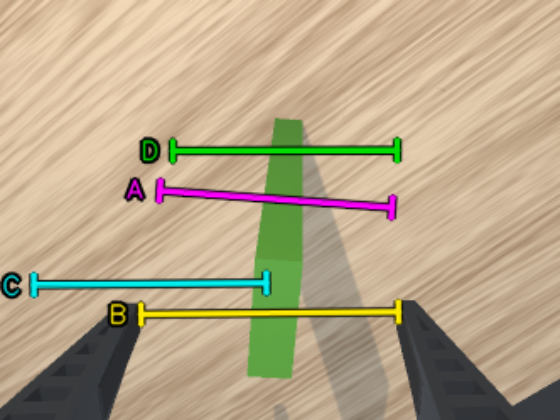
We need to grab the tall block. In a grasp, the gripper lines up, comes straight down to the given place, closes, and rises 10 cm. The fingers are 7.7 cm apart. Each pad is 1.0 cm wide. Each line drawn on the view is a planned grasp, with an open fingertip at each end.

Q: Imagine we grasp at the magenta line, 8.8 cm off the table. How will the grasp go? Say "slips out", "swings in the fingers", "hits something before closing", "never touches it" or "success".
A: success
